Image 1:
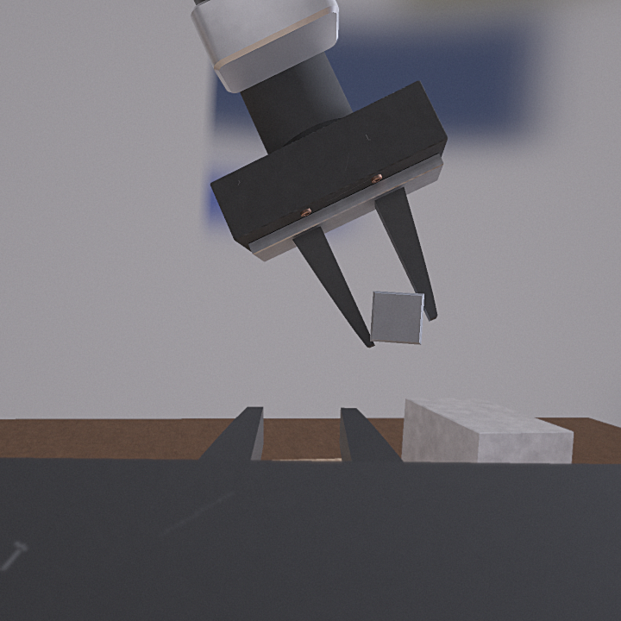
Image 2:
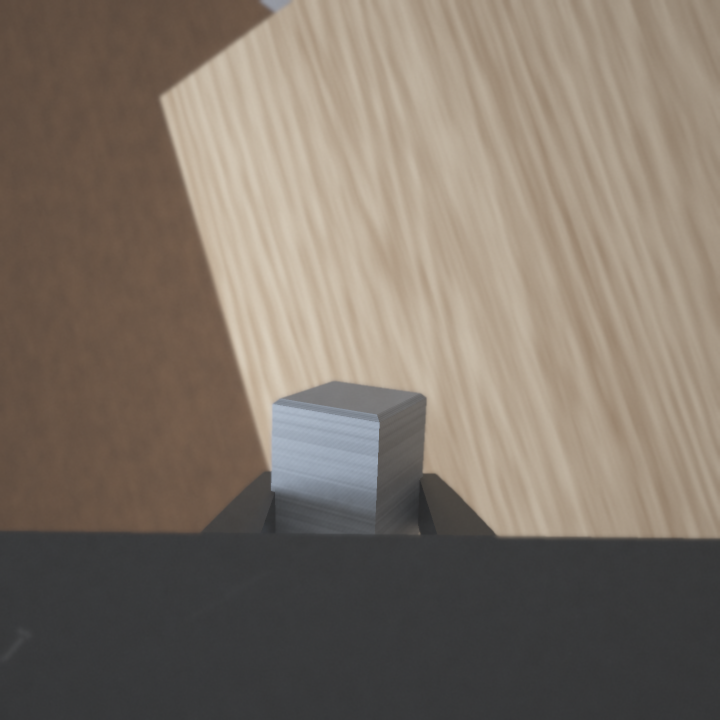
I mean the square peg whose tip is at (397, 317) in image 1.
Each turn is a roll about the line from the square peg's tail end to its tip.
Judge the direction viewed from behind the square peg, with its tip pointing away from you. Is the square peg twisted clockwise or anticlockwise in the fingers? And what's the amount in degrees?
28° anticlockwise
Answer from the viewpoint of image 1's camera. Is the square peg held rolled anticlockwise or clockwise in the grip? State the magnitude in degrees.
28° clockwise
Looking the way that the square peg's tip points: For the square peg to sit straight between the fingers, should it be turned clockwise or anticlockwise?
clockwise
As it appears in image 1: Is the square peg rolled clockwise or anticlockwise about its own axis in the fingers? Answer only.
clockwise
